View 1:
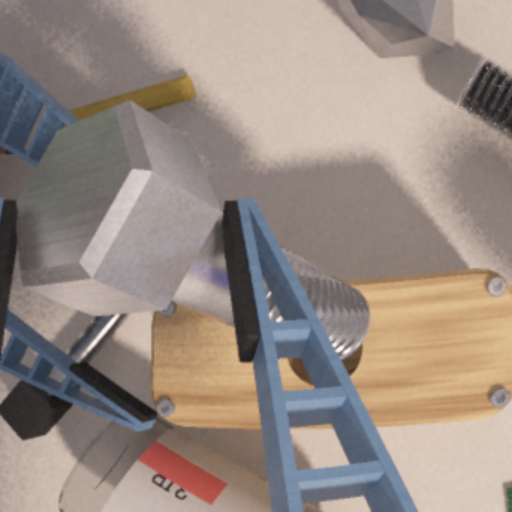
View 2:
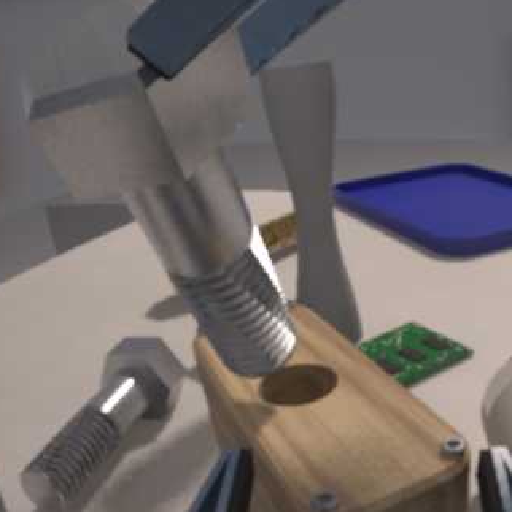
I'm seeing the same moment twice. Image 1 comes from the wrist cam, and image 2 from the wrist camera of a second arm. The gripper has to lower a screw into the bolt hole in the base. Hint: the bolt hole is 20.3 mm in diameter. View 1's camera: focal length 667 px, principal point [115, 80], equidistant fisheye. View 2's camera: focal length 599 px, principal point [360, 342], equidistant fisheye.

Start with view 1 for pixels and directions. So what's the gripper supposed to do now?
Swing the screw's back end 24.0° to the right and 16.4° toward the bottom of the picture, pivoting on its tip. Shift the screw 4.7 mm to the left and 6.5 mm toward the bottom of the picture. Then push it straight in.
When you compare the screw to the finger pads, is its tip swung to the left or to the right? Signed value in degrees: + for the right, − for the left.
46.6
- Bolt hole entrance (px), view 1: [324, 349]
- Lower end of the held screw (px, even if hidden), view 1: [337, 324]
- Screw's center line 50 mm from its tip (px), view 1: [204, 260]
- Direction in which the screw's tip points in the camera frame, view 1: [0.73, 0.49, 0.48]
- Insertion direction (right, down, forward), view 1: [0.41, 0.33, 0.85]
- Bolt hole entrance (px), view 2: [297, 383]
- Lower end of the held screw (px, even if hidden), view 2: [258, 345]
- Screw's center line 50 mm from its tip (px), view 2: [185, 197]
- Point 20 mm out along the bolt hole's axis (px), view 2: [285, 310]
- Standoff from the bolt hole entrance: 11.2 mm
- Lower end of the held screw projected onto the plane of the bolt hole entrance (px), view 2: [266, 384]
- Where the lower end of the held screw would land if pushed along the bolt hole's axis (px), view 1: [341, 323]
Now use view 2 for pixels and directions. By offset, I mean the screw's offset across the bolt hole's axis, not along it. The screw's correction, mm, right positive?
7.6 mm
